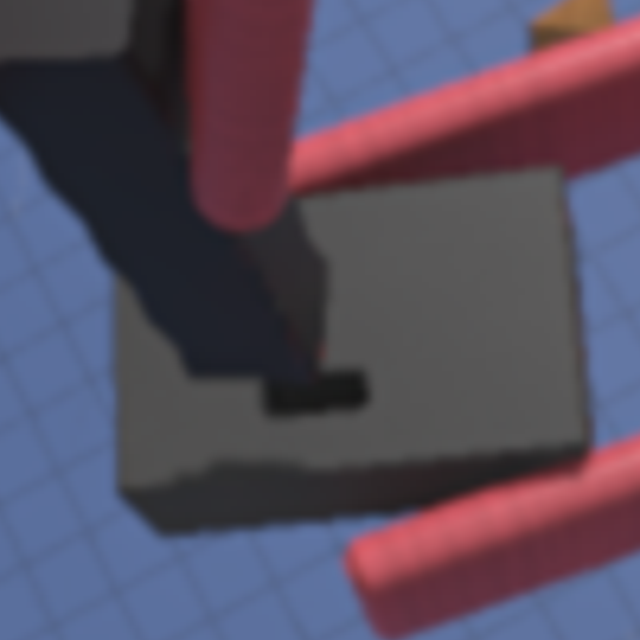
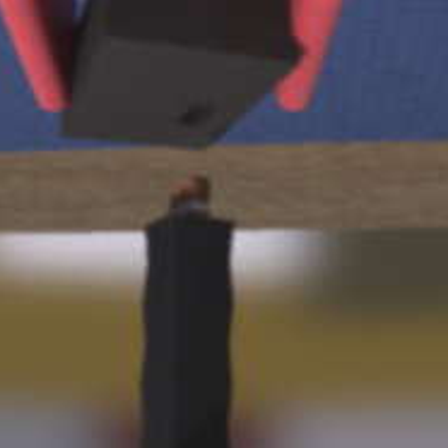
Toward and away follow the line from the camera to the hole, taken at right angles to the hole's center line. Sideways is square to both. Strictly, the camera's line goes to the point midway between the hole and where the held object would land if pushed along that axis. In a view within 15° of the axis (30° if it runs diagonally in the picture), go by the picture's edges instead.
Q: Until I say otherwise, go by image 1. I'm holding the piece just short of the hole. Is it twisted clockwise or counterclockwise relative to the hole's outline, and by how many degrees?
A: Clockwise, 7 degrees.

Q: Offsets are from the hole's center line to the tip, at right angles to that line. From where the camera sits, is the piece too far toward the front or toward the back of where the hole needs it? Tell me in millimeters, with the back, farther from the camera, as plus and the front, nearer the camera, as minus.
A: +1.2 mm

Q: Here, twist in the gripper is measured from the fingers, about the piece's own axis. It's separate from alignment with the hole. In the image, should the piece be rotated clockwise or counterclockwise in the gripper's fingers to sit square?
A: counterclockwise

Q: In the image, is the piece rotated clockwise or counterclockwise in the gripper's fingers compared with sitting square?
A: clockwise

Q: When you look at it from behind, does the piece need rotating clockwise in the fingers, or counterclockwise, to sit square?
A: counterclockwise
